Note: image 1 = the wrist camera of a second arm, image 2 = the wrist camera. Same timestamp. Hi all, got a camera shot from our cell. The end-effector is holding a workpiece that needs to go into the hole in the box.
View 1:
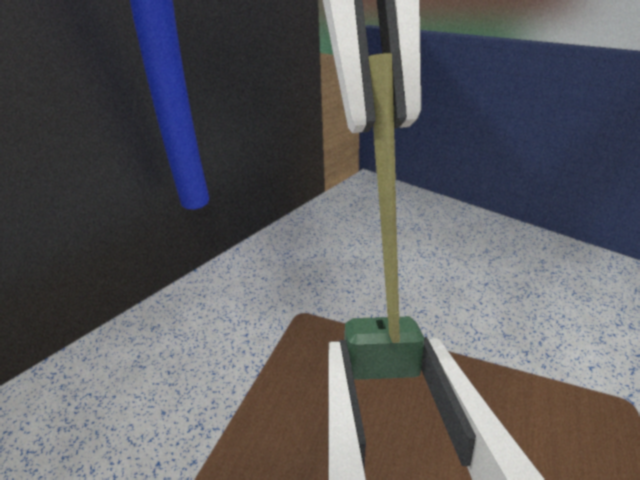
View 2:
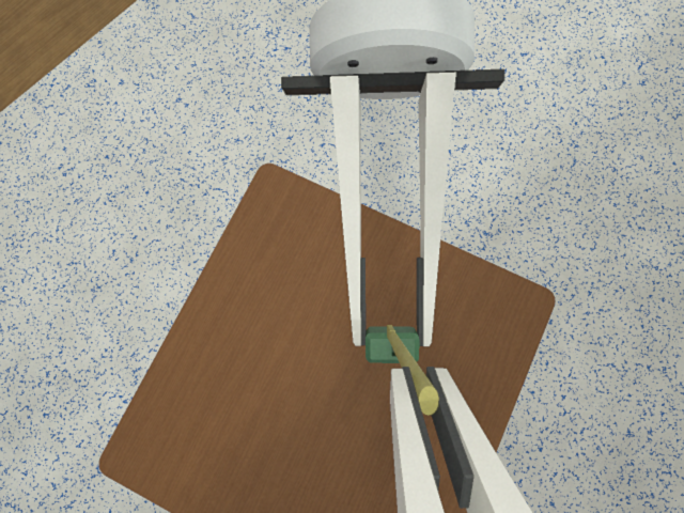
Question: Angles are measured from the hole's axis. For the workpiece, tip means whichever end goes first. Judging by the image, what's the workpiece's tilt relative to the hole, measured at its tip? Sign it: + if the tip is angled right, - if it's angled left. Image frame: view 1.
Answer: 6°
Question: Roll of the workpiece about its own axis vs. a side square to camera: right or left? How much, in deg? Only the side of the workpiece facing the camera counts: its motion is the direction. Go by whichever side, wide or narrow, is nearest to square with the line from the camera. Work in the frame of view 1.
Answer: 11° right
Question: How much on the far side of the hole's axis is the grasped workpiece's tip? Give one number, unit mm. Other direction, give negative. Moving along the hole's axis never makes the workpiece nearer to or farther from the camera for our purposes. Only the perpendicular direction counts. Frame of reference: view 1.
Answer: -8
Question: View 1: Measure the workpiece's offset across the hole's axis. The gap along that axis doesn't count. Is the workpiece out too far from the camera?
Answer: No
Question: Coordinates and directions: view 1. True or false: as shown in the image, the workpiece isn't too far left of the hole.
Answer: True
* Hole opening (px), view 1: (380, 324)
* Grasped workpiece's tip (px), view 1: (394, 337)
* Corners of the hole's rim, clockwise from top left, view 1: (375, 319), (383, 319), (386, 329), (378, 329)
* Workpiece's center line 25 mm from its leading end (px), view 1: (390, 264)
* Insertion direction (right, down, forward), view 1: [0.01, 0.93, 0.36]
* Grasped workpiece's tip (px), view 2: (389, 330)
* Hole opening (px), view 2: (394, 350)
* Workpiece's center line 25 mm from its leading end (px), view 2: (397, 345)
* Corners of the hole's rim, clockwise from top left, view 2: (391, 343), (397, 343), (397, 356), (391, 356)
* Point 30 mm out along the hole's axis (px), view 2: (398, 370)
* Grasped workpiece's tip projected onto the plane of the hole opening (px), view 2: (389, 330)
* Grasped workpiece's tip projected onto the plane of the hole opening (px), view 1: (394, 340)
